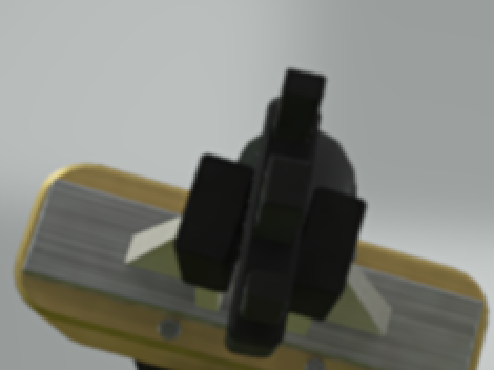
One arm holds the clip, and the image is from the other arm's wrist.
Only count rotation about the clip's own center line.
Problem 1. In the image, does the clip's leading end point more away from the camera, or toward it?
toward
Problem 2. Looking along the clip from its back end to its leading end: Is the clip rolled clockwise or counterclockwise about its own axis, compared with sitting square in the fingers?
clockwise
